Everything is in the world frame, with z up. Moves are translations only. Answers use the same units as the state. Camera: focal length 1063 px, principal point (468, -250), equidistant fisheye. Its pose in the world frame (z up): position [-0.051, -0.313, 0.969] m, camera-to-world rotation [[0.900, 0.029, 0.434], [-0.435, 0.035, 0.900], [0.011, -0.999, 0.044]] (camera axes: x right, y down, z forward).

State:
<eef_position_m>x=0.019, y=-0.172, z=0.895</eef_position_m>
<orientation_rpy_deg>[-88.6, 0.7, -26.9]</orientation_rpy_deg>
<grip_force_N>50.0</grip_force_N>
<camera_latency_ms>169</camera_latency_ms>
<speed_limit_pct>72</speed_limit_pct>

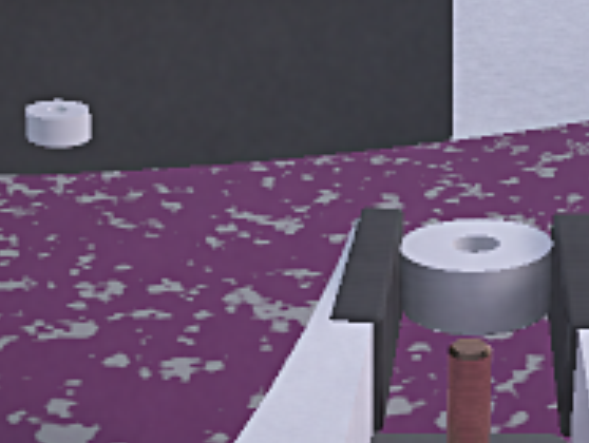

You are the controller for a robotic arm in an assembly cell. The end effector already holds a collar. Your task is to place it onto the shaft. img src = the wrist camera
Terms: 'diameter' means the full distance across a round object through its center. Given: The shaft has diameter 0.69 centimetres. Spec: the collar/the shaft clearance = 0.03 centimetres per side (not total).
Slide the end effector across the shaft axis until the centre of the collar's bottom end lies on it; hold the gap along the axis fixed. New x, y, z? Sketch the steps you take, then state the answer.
Now at x=0.019, y=-0.172, z=0.895
Move by x=-0.001, y=0.000, z=0.000
x: 0.019 - 0.001 = 0.018
y: -0.172 + 0.000 = -0.172
z: 0.895 + 0.000 = 0.895
Answer: x=0.018, y=-0.172, z=0.895
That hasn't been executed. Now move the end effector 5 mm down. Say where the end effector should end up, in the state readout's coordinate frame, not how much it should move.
x=0.019, y=-0.172, z=0.890
